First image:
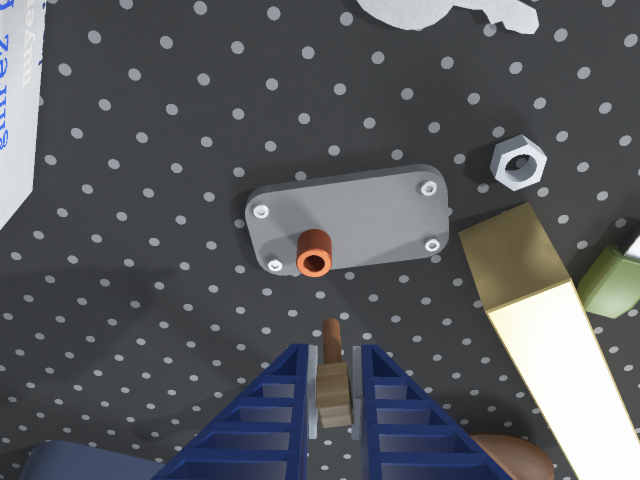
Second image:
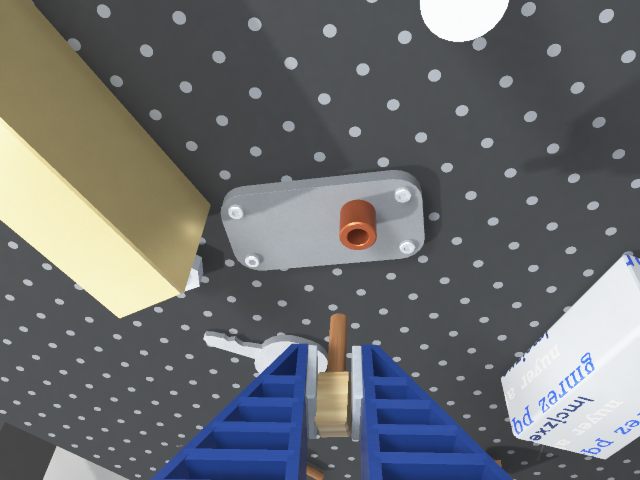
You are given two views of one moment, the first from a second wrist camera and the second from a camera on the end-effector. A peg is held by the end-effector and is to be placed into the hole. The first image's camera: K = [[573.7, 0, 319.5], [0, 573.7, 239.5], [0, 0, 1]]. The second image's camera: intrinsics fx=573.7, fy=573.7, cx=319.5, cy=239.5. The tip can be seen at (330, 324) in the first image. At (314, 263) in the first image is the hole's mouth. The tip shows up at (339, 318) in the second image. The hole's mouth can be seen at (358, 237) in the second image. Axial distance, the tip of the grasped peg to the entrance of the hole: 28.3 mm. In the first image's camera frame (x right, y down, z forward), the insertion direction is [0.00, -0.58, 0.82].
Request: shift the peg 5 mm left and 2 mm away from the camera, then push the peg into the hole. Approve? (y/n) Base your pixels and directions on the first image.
No. Tilt the peg's back end 4° away from the camera, pivoting on its tip. Then make that move, and push it straight in.

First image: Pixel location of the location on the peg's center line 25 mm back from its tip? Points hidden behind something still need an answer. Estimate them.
(334, 399)

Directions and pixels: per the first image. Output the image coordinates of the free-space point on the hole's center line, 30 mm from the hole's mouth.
(312, 336)

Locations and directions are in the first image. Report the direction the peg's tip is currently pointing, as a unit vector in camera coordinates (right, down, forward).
[-0.02, -0.52, 0.85]

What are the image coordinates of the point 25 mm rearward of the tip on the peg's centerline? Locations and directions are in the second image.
(333, 410)

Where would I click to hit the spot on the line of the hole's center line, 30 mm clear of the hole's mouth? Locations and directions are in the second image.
(358, 318)

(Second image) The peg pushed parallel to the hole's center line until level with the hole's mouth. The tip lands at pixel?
(341, 242)

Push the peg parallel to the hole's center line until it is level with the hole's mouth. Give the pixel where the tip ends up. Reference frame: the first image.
(329, 257)
